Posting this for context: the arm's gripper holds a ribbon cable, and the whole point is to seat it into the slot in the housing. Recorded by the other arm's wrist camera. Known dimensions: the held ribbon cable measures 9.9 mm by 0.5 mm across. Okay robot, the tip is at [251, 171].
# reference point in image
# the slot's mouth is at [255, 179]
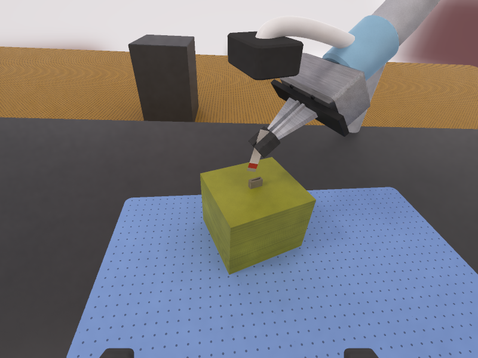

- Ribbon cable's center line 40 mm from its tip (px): [262, 138]
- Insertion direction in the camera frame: [-0.04, 0.79, 0.61]
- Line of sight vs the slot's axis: 52 degrees
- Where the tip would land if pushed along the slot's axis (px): [250, 179]

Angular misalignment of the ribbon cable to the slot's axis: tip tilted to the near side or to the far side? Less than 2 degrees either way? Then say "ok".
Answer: Near side

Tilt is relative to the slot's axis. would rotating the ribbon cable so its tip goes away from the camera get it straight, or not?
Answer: yes

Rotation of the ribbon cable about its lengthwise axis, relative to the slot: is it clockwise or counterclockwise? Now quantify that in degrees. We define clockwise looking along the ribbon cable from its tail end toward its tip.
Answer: Hard to tell from this view: probably between 44 degrees clockwise and 1 degree counterclockwise. I'd look again from closer, or from another side.

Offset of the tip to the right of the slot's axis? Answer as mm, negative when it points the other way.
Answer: -6.2

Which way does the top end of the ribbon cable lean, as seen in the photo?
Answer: Right

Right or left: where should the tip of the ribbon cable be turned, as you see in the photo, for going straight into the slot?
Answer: right

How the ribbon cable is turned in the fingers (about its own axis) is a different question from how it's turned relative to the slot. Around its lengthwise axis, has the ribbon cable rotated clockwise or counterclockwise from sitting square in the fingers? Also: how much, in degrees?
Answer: Unclear from this view: probably between 35 degrees clockwise and 9 degrees counterclockwise. A closer look or another angle would help.

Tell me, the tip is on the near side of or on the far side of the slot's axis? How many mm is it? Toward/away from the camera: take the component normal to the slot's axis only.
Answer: Near side, 0.7 mm
